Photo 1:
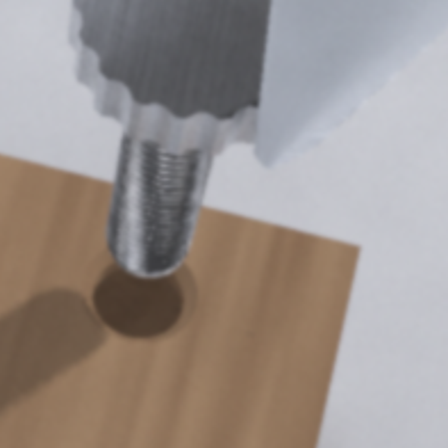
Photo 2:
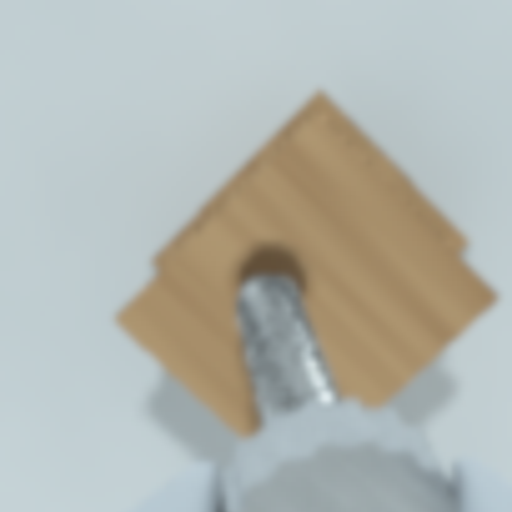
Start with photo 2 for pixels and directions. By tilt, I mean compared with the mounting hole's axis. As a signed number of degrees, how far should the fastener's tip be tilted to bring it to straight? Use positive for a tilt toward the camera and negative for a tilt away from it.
-4°
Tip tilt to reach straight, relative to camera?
4° away from the camera.
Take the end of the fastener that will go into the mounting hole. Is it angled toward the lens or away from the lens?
Toward the lens
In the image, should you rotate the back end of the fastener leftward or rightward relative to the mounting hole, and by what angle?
Leftward, 11°
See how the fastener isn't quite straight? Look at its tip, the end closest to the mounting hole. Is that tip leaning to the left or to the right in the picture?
Left
